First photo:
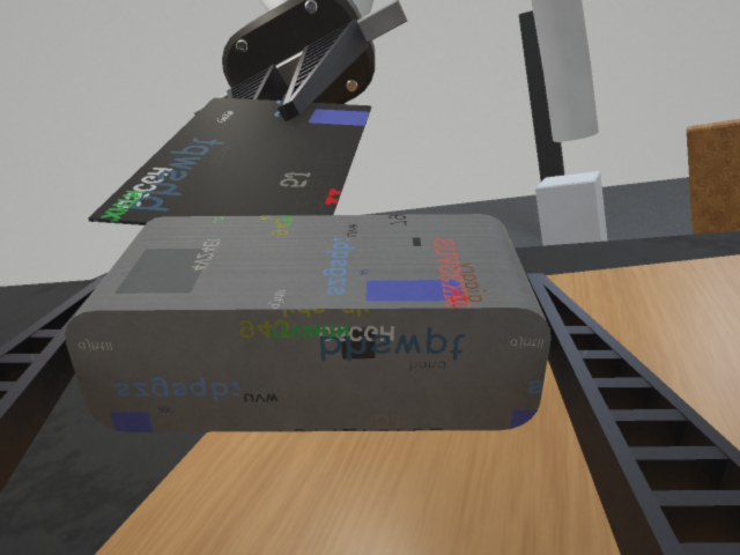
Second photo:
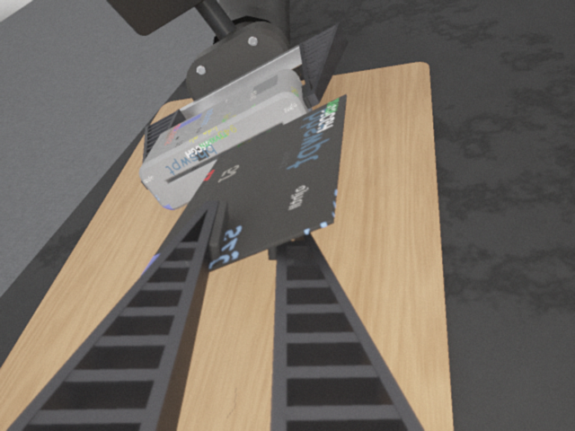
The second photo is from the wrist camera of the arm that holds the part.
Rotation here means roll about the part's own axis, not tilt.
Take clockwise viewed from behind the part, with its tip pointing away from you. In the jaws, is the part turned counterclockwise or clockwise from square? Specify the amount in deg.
counterclockwise, 28°
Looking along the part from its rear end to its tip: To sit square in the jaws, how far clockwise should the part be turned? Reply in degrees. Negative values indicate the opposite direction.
28
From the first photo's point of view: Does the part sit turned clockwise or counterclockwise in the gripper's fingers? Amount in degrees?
clockwise, 28°
